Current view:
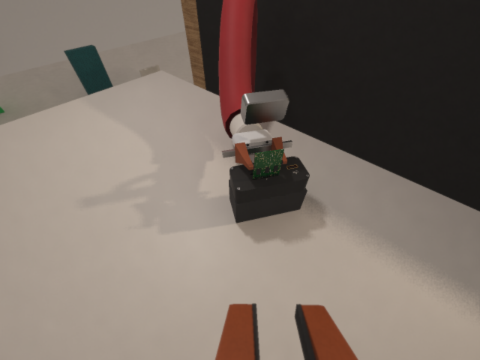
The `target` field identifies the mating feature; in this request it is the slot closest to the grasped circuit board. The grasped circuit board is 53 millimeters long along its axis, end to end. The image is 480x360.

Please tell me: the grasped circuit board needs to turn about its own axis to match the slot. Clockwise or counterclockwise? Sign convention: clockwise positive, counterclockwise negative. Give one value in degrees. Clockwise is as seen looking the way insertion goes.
0
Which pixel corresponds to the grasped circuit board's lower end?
(265, 176)
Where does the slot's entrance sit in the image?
(265, 177)
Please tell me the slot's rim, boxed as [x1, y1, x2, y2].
[252, 174, 278, 180]
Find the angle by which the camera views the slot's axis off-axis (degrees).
43°
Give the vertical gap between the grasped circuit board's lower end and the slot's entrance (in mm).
1 mm
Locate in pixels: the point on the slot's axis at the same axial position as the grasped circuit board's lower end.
(265, 176)
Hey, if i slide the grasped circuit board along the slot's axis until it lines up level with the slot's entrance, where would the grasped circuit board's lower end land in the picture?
(265, 177)
